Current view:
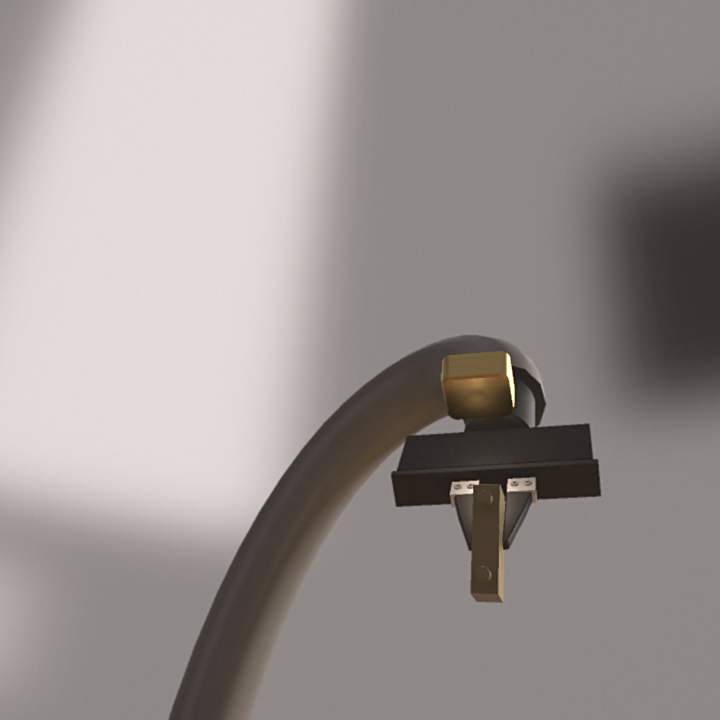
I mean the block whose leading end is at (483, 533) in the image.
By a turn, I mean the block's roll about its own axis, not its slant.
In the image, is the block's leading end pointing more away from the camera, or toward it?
Toward

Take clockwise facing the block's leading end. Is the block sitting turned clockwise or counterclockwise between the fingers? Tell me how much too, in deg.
4° clockwise
